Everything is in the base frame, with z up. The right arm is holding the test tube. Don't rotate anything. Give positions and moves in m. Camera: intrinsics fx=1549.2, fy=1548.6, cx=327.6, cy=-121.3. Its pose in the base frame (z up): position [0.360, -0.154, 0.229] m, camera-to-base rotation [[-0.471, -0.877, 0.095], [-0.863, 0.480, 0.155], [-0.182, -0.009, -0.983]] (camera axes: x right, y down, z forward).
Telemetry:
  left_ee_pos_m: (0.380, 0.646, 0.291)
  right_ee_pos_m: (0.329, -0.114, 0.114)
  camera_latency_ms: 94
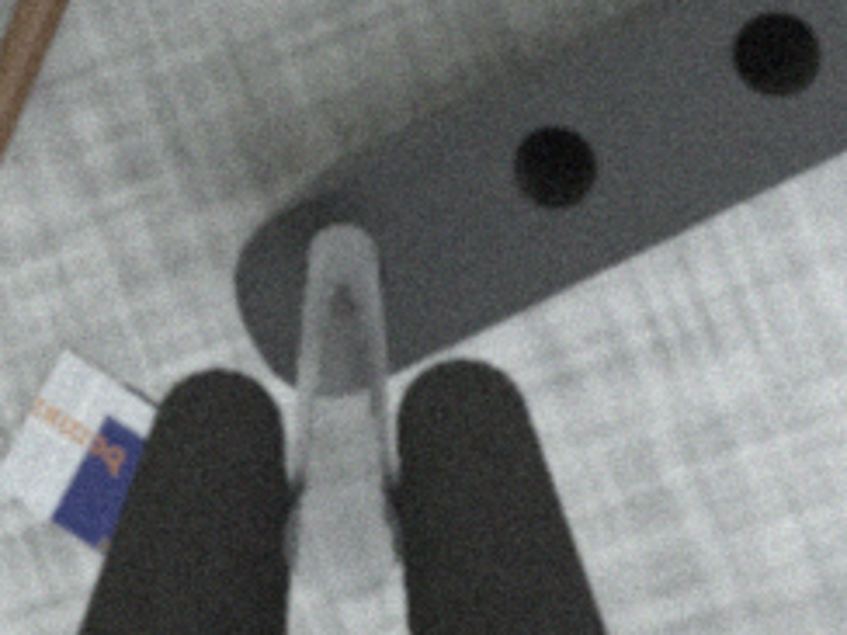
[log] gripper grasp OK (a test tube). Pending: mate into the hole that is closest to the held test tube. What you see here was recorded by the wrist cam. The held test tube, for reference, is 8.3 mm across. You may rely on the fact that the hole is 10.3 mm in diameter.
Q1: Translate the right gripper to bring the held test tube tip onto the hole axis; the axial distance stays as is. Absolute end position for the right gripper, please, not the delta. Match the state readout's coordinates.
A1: (0.326, -0.111, 0.114)
